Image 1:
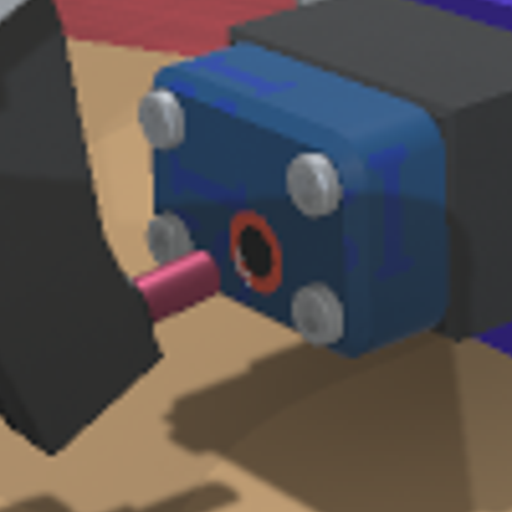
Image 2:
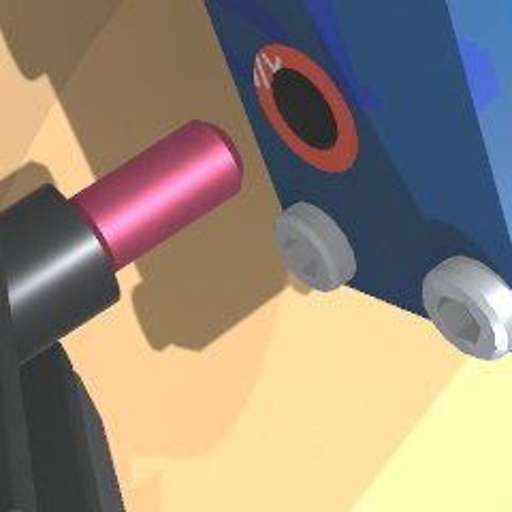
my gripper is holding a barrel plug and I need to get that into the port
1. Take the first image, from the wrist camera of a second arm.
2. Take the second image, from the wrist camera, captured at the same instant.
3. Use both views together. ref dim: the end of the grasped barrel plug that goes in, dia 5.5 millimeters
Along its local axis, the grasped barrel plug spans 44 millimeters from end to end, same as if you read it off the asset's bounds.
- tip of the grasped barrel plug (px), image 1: (210, 270)
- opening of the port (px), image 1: (255, 252)
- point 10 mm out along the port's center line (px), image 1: (182, 278)
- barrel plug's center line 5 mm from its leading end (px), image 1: (173, 287)
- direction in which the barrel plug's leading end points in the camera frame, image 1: [0.81, -0.37, 0.46]
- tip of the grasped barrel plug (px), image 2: (225, 150)
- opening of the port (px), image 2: (304, 109)
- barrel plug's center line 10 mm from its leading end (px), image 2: (94, 234)
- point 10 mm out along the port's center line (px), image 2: (182, 195)
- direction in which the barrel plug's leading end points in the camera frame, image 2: [0.84, -0.54, 0.08]
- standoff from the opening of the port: 6 mm
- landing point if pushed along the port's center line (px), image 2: (296, 100)
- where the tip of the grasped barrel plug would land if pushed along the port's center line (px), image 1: (252, 255)
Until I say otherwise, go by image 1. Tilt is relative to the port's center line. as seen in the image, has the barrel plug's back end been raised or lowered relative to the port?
it's been lowered.
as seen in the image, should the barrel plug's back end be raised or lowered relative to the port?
it should be raised.
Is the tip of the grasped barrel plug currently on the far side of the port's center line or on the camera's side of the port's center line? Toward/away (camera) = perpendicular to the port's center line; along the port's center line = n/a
far side
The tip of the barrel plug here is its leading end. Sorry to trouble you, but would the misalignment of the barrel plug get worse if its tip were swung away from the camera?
No
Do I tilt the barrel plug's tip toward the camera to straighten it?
No.
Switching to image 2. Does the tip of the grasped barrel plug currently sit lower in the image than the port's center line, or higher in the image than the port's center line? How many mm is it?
higher, 1 mm
